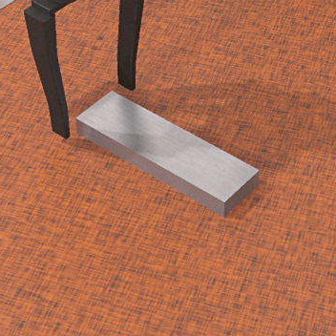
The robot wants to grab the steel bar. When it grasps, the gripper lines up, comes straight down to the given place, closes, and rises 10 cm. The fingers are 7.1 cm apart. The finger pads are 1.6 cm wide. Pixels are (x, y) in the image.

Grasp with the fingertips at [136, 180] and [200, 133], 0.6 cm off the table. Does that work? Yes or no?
Yes
